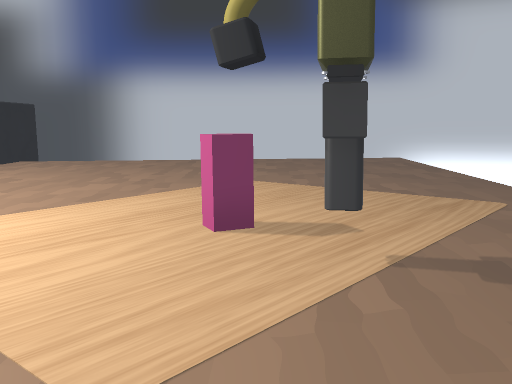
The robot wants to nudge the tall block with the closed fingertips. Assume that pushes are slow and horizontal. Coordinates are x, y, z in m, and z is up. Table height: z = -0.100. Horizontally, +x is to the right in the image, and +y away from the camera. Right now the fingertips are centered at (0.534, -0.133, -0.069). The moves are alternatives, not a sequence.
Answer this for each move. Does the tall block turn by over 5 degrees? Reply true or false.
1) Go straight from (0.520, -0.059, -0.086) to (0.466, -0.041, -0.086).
false
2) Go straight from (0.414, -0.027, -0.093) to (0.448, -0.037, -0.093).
false
